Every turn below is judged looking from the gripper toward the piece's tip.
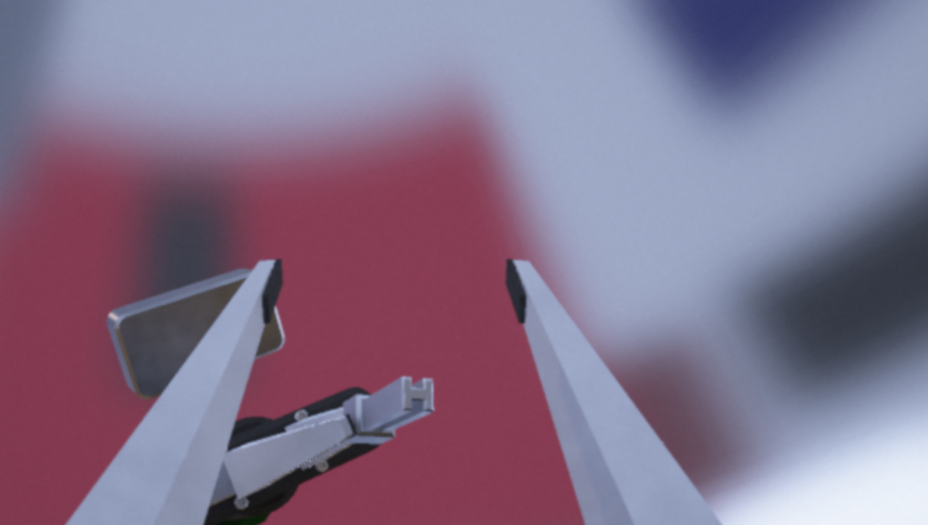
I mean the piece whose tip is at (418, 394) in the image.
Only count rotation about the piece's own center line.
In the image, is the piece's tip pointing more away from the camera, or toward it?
toward
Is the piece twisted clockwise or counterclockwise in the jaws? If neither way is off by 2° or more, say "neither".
counterclockwise
